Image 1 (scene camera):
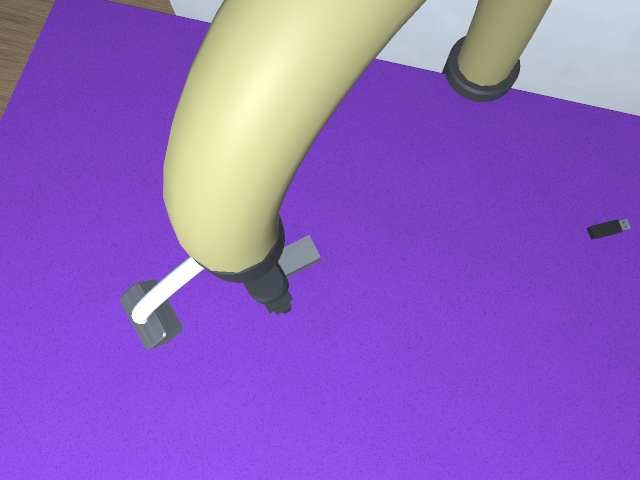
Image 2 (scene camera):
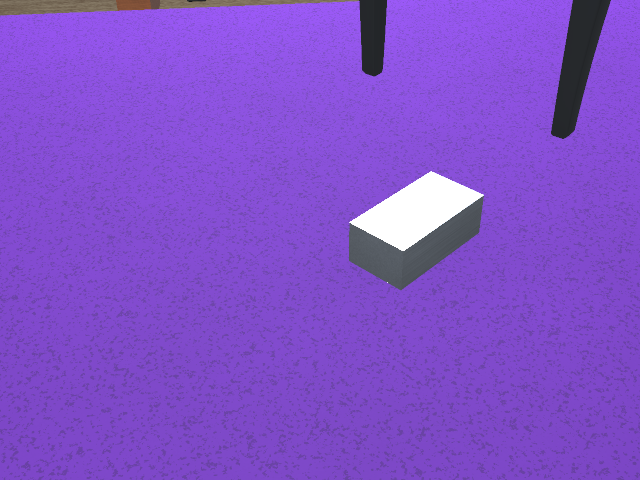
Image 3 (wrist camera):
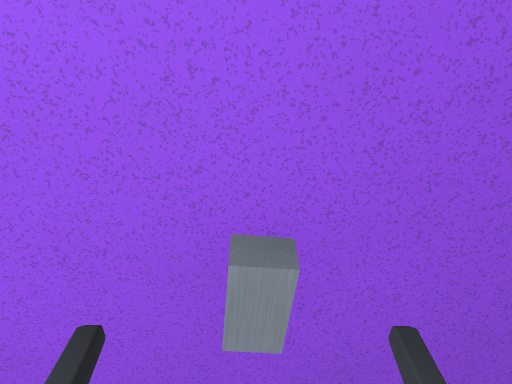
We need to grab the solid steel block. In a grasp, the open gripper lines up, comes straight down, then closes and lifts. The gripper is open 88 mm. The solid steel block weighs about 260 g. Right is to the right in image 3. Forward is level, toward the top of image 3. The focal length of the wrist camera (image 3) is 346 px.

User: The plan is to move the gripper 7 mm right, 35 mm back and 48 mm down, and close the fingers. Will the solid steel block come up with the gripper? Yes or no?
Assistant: Yes
